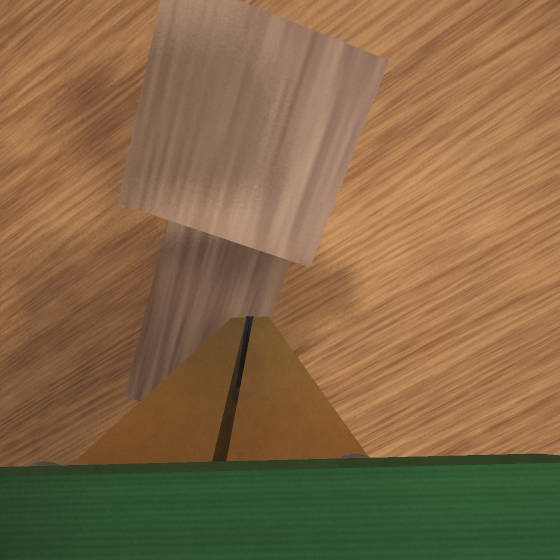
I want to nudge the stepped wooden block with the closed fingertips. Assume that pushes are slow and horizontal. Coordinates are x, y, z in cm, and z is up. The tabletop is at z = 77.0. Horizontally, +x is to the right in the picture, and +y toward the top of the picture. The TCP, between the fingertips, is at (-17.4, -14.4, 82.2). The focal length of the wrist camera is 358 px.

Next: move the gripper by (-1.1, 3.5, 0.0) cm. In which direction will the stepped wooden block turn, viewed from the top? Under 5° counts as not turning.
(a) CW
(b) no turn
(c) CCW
b

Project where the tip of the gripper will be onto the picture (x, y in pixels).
(205, 197)

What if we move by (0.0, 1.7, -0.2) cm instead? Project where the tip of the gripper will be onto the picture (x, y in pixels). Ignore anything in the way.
(249, 264)
